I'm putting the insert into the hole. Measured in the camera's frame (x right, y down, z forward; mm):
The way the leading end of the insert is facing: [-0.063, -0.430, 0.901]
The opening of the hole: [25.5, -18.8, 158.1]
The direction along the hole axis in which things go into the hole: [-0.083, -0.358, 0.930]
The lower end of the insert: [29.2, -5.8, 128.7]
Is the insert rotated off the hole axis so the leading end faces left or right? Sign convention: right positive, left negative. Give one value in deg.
1

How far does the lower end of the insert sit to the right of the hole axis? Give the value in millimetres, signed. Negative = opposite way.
1

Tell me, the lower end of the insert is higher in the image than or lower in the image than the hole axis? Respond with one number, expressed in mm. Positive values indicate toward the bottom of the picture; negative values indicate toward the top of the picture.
2

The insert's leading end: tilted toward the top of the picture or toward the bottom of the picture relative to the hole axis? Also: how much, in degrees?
Up, 4 degrees
